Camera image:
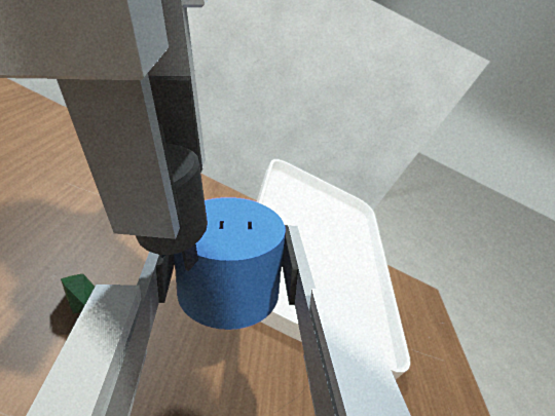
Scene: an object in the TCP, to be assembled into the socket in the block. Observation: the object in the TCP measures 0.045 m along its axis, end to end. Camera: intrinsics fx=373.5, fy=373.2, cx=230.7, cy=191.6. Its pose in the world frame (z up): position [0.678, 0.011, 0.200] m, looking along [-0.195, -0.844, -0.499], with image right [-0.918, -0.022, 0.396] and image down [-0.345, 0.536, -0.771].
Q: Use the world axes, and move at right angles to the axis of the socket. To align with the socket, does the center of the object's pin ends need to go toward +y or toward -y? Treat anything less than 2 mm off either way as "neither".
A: -y
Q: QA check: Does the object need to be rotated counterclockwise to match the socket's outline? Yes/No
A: Yes
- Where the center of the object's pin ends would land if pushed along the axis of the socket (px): [179, 261]
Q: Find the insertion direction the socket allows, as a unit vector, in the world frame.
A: [-0.39, 0.07, -0.92]
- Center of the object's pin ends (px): [179, 258]
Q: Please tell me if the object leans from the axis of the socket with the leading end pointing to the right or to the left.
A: Right
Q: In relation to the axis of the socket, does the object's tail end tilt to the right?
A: No
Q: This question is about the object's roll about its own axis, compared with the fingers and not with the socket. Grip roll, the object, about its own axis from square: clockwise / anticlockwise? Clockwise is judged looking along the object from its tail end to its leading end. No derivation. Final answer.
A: Clockwise
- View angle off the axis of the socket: 57°
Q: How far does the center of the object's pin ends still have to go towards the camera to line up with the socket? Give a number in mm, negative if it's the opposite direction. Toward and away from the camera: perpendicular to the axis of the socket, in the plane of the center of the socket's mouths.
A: -24.7
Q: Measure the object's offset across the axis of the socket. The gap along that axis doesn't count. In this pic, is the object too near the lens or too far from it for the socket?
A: Too near
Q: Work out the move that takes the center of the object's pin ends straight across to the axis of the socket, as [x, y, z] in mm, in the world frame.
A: [-20.6, -26.6, 6.5]
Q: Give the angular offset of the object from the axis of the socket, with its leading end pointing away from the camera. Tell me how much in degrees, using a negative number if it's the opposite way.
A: 12
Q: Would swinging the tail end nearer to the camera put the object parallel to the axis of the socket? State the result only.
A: No
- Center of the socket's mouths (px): [235, 225]
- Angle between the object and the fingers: 0°
